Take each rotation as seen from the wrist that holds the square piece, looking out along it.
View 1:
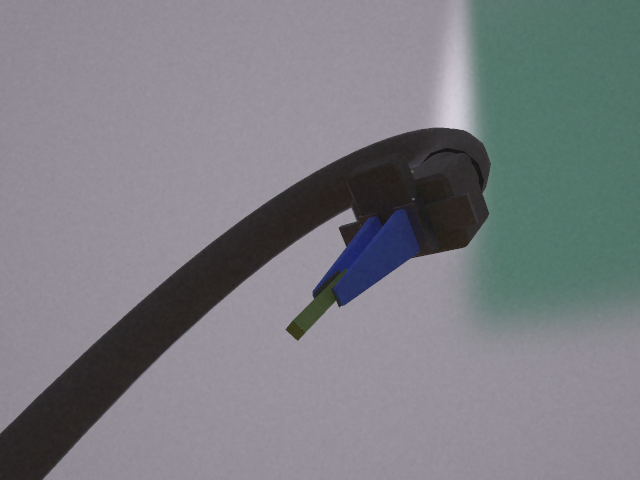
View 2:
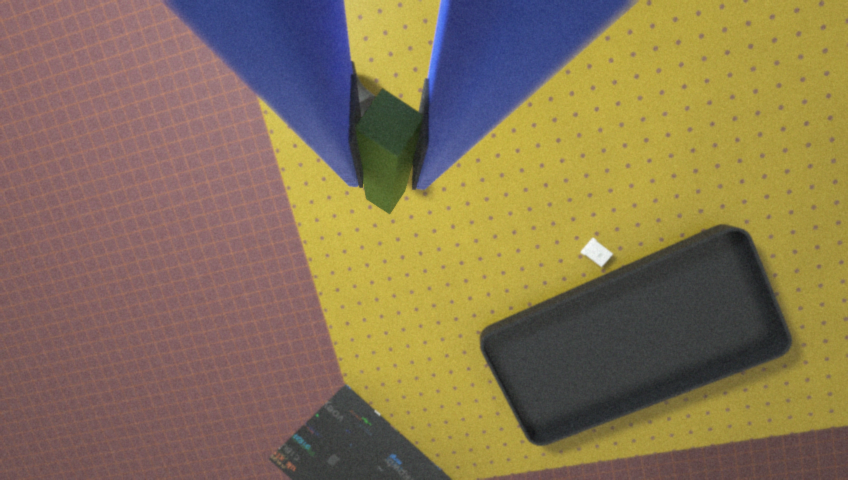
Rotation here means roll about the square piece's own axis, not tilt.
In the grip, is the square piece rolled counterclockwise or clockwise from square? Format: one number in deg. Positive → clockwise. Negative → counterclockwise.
32
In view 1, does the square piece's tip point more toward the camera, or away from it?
toward
